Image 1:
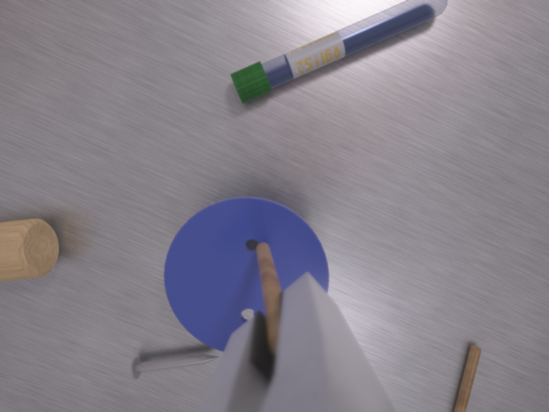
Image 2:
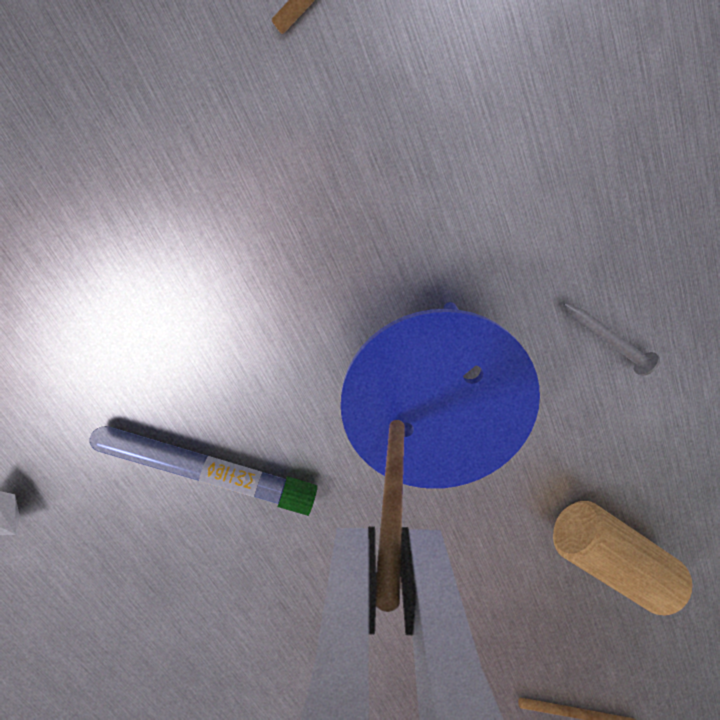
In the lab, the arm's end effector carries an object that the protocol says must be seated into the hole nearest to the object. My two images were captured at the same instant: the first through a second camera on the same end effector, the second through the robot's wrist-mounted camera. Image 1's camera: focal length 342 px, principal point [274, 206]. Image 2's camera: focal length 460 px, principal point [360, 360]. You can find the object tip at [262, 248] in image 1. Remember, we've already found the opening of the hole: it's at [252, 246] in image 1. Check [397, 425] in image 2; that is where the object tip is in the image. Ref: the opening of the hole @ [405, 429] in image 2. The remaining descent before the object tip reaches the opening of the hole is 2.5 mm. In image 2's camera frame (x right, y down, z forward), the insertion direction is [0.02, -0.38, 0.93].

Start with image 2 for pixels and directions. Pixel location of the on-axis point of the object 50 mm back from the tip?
[390, 529]

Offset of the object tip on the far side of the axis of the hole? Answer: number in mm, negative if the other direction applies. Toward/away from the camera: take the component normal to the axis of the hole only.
-3.4

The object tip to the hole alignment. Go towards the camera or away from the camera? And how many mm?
away, 3.4 mm

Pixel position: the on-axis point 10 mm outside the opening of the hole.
[407, 446]

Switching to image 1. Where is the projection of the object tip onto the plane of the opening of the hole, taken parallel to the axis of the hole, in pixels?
[263, 246]

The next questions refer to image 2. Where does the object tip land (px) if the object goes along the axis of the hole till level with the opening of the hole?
[396, 422]

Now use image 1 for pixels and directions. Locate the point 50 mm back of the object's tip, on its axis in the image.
[274, 301]

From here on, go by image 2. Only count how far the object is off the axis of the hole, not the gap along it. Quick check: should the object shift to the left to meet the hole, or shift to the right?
It should shift to the right.

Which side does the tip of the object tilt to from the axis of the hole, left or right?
right

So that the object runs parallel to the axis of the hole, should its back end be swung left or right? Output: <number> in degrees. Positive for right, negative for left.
5

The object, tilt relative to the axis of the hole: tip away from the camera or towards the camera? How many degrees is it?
away, 3 deg

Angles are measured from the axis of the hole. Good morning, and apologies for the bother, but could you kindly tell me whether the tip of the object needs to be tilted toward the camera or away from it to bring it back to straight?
Toward

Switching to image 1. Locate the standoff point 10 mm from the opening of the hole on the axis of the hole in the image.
[250, 253]

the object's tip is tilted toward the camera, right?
no

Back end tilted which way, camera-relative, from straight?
Toward the camera.
